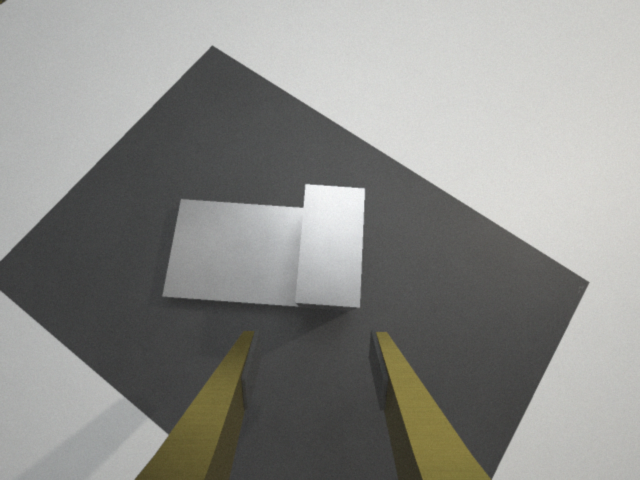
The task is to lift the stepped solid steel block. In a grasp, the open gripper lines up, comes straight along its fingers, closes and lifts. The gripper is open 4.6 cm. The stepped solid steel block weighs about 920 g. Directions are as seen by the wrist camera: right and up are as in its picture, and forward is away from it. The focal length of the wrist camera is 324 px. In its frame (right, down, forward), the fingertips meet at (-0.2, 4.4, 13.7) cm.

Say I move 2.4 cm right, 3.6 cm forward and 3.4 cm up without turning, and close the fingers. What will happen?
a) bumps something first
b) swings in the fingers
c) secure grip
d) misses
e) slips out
a

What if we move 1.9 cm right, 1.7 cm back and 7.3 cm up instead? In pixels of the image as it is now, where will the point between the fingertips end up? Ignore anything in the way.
(366, 160)

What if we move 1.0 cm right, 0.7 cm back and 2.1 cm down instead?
(340, 401)

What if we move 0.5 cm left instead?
(304, 343)

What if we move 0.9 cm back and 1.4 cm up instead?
(314, 314)
